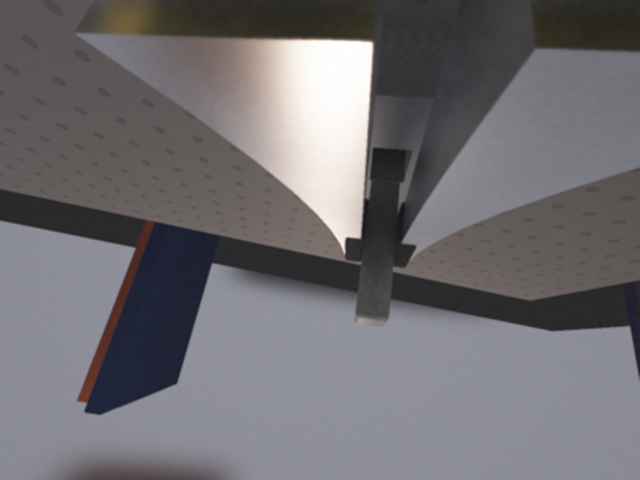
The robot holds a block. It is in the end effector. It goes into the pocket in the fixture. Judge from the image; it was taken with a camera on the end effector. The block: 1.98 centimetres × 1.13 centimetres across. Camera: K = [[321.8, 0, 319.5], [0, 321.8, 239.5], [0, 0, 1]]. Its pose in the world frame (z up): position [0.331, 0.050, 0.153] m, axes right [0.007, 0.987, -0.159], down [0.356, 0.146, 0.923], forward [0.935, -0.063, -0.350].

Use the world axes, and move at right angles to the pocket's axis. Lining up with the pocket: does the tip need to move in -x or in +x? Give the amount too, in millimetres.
-x, 1 mm
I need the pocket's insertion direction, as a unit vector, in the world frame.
[0.00, 0.00, -1.00]
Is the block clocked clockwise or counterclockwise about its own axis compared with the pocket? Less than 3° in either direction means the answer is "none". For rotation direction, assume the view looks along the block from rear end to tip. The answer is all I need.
none
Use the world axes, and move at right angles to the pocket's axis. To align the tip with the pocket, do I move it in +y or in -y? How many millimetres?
+y, 1 mm
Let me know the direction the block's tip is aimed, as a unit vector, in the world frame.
[0.00, 0.00, -1.00]
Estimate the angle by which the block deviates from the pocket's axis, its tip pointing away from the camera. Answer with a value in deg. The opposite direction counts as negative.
0
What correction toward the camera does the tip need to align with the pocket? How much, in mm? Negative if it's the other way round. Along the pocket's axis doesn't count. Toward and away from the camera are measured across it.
1
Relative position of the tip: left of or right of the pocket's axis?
left
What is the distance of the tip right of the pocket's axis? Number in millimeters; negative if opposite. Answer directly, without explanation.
-1
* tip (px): (383, 189)
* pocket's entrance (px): (389, 166)
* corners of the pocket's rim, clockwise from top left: (372, 147), (413, 150), (403, 183), (369, 179)
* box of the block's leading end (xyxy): [371, 177, 397, 200]
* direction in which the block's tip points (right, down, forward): [0.16, -0.92, 0.35]
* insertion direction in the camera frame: [0.16, -0.92, 0.35]
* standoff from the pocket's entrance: 11 mm
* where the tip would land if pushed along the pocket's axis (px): (385, 167)
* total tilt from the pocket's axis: 0°
